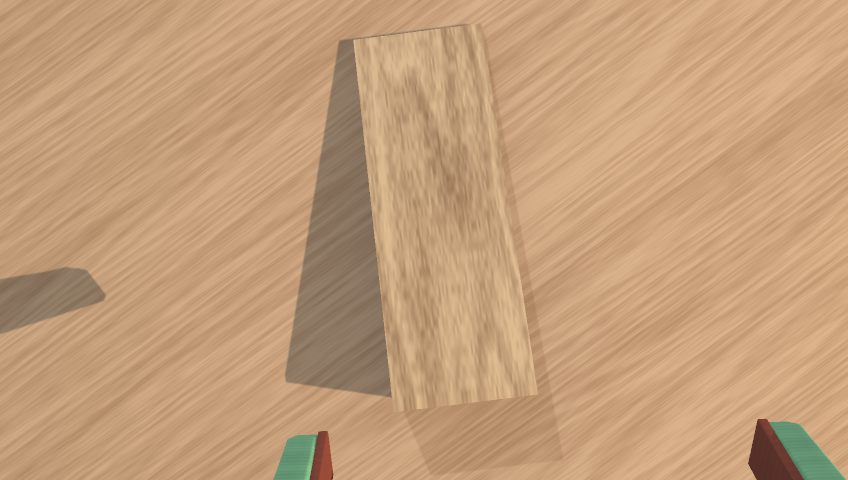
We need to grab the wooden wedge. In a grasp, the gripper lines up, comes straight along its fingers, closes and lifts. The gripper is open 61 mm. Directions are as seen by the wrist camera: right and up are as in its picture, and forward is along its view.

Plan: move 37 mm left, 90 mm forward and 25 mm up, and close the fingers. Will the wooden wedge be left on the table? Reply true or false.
true

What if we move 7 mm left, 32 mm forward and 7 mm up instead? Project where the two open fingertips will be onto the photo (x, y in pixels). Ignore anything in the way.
[312, 369] and [637, 359]

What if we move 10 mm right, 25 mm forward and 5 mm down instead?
[402, 440] and [744, 431]

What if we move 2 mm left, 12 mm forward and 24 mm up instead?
[325, 284] and [705, 272]

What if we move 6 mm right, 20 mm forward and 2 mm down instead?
[377, 429] and [732, 419]
